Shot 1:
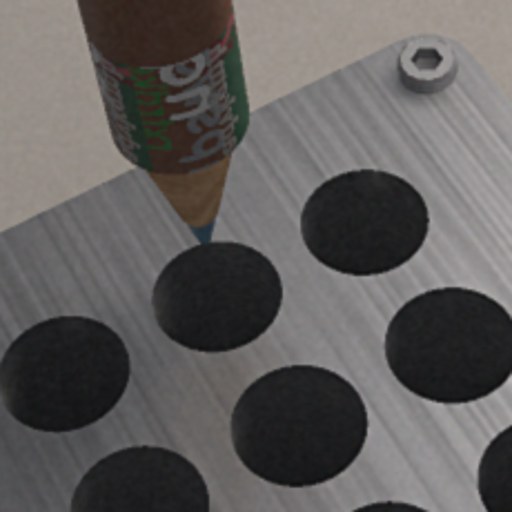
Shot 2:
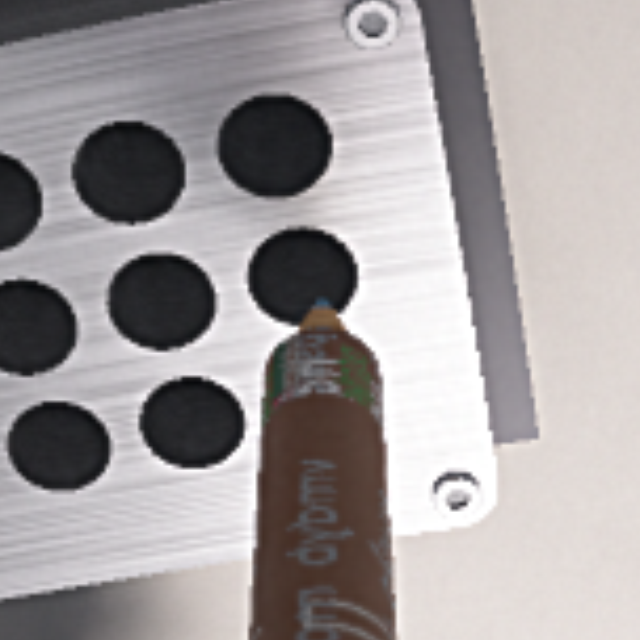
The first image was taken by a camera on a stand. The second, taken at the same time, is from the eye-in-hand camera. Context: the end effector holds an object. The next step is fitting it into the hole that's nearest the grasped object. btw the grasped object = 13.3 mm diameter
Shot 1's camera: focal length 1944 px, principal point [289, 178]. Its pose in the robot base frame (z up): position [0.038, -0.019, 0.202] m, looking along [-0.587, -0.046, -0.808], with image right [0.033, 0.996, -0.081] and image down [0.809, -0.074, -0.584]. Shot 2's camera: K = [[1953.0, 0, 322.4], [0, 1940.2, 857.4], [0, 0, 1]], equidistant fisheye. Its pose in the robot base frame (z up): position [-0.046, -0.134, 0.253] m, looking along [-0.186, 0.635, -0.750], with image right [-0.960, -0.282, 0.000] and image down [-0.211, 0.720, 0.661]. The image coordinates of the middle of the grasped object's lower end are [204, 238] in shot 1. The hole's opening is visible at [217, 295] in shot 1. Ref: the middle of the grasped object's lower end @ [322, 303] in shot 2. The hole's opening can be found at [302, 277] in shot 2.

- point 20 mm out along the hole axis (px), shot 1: [194, 185]
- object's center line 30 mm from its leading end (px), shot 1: [166, 53]
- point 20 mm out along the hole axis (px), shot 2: [301, 348]
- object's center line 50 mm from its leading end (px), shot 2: [322, 515]
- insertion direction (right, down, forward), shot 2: [0.00, -0.66, 0.75]
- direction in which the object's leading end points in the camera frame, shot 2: [0.00, -0.66, 0.75]
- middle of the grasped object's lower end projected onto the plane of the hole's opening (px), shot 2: [322, 279]
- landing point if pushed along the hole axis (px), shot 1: [212, 276]
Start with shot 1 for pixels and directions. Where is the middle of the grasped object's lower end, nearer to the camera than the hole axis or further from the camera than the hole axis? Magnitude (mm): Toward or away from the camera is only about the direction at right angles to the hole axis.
further, 2 mm
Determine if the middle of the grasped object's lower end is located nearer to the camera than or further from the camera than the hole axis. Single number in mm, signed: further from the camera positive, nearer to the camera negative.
+2
